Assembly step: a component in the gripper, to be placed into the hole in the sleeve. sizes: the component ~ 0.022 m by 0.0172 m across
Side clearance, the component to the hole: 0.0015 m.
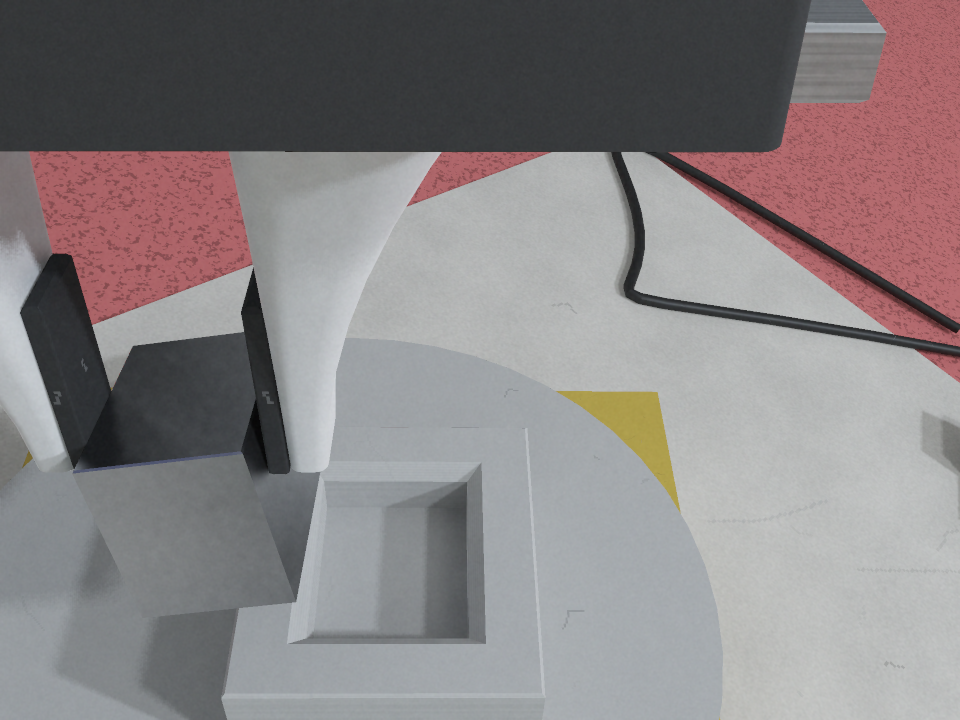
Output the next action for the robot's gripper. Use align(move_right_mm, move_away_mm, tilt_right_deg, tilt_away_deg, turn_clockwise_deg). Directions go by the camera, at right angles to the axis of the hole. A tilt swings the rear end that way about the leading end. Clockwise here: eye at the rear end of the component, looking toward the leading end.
align(18.4, 4.6, 8, -11, 0)

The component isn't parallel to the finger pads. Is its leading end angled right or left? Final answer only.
Right

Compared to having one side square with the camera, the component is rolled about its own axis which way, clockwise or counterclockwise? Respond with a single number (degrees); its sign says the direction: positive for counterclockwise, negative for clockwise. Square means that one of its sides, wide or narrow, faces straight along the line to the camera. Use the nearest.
-25

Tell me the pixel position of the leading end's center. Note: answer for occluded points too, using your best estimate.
(238, 539)

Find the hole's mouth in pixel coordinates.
(391, 545)

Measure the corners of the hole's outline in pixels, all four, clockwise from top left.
(323, 472), (467, 472), (469, 629), (305, 629)

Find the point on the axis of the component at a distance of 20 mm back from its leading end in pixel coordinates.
(186, 404)

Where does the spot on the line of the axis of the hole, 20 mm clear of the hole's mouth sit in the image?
(386, 445)

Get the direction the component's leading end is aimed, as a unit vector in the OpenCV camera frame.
[0.15, 0.81, 0.57]

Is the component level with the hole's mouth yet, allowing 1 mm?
No

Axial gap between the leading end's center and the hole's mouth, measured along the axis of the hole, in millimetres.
12.4 mm

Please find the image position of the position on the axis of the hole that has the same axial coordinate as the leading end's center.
(388, 486)

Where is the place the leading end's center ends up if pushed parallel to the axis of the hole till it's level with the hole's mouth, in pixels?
(251, 598)
